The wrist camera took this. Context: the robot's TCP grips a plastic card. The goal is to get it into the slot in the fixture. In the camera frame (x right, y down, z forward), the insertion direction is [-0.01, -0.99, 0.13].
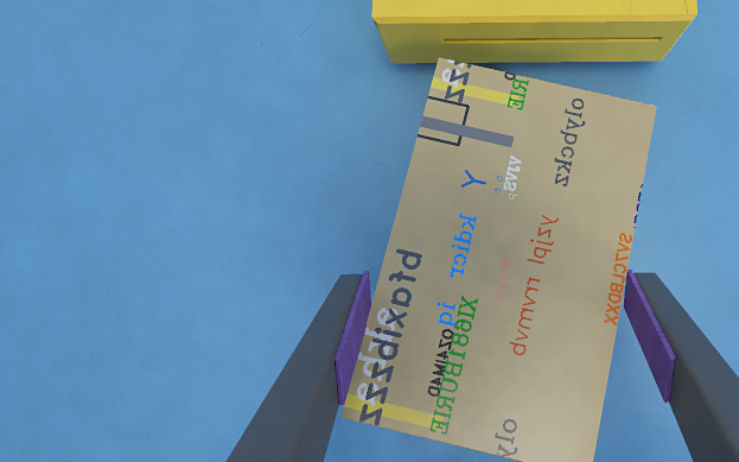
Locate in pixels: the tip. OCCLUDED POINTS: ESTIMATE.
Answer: x=547, y=81
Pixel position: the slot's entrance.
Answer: x=551, y=40
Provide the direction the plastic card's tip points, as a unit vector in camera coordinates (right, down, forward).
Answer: [0.23, -0.94, 0.24]
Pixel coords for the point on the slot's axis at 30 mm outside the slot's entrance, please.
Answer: x=553, y=155
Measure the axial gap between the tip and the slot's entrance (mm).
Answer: 13.2
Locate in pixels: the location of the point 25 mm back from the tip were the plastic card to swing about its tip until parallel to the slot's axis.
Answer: x=549, y=183
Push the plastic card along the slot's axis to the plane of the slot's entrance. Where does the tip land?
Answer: x=545, y=29
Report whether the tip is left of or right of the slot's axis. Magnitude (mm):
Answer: 1.3 mm left
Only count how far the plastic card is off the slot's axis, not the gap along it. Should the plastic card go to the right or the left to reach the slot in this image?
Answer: The right
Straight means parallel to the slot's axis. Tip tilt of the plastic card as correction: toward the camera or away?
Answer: As correction, the tip should be tilted 8° toward the camera.
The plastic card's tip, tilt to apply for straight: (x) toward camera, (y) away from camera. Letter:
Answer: x
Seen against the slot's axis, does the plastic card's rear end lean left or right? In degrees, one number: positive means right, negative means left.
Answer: -13
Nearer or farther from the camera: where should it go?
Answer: farther
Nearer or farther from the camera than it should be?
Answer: nearer
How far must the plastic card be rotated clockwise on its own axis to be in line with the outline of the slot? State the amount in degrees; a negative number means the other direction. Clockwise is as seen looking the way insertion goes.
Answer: -1
